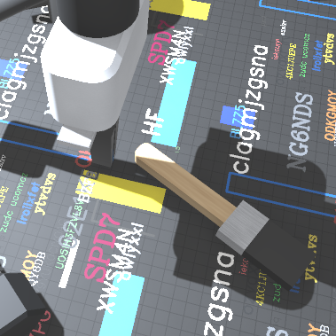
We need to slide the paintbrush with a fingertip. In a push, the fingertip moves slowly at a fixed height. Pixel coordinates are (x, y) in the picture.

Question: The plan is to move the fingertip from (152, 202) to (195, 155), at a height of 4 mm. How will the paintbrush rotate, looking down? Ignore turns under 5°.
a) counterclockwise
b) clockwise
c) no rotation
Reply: b
